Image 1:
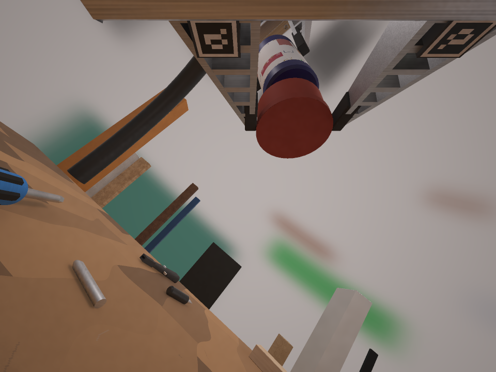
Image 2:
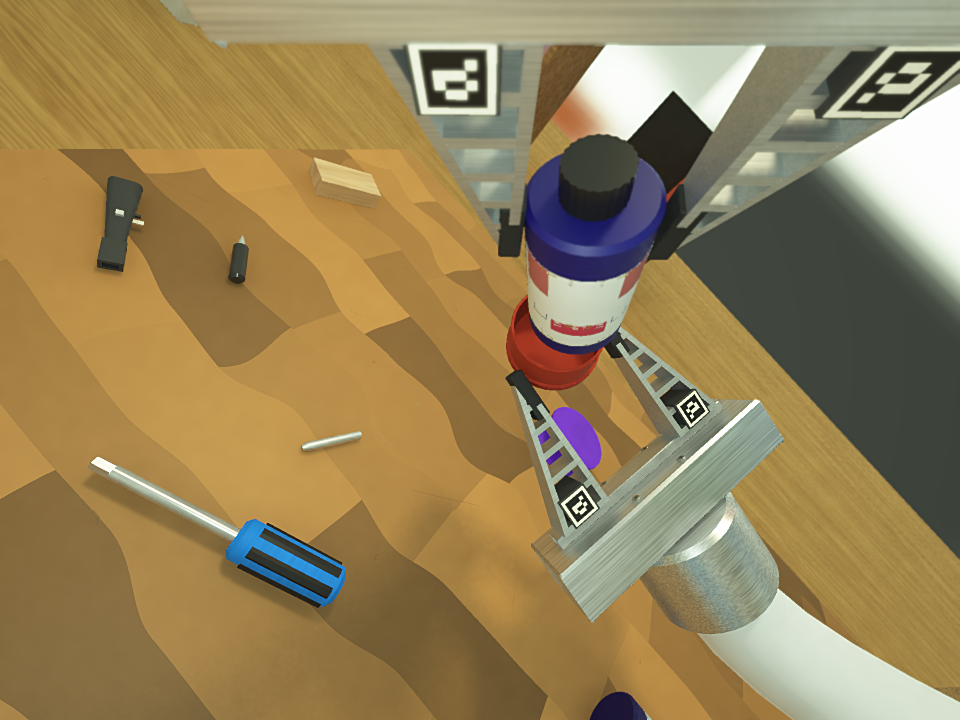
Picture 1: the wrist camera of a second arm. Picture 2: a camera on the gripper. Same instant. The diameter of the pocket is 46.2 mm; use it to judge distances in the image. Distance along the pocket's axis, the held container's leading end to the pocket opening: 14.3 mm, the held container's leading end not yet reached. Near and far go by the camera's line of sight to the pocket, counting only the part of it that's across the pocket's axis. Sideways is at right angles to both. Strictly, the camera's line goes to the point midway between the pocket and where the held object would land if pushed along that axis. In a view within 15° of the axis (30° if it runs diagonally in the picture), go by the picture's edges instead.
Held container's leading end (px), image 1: (292, 95)
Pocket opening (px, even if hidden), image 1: (289, 109)
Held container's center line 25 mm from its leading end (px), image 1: (285, 81)
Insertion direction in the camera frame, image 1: [0.01, 0.80, -0.60]
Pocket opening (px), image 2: (558, 326)
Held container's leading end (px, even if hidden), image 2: (574, 314)
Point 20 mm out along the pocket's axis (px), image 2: (565, 307)
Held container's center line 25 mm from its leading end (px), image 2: (578, 286)
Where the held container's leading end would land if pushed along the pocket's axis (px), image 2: (569, 327)
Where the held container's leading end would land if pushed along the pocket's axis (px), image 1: (294, 105)
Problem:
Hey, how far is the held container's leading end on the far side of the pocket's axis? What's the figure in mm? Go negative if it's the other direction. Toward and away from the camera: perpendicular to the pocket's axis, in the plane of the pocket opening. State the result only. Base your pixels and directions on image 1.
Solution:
-2.2
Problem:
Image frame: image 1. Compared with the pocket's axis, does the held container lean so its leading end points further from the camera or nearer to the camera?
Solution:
Nearer
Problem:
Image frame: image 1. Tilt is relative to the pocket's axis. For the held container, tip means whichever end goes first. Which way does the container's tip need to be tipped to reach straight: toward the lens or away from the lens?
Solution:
Away from the lens, by 2°.
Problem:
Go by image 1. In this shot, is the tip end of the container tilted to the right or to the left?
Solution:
It's tilted to the right.
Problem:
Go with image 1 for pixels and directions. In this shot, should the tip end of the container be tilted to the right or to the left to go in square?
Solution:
It should be tilted to the left.
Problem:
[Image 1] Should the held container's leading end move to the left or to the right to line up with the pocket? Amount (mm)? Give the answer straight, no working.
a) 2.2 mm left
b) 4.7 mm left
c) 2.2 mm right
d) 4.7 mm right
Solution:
b
